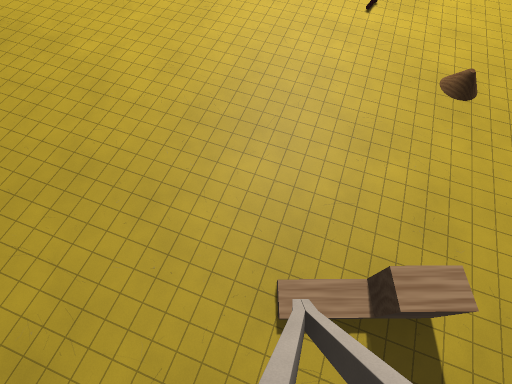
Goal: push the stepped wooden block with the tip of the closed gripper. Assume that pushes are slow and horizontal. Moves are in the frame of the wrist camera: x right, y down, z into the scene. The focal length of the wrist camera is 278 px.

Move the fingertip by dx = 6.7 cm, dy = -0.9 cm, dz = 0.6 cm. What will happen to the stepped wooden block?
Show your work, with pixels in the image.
The push goes from [300, 308] to [408, 289].
In the image, it goes mostly right.
The center of mass is at [390, 295]. Projected to the push's height, it's at [406, 289].
The push's line passes through the center of mass.
Pushing right, through the center of mass, slides it with almost no turn.
Answer: It slides along with almost no turn.

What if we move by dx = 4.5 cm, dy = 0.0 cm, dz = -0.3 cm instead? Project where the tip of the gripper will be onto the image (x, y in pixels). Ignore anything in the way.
[379, 311]

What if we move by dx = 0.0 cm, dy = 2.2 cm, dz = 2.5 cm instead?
[294, 325]

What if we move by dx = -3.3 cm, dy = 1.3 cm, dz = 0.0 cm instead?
[244, 330]

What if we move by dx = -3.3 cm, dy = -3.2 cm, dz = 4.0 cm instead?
[247, 241]

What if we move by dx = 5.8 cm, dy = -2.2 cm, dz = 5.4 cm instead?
[363, 251]

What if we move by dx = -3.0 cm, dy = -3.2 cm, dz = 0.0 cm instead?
[249, 255]

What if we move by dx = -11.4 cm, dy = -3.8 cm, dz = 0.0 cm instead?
[107, 244]
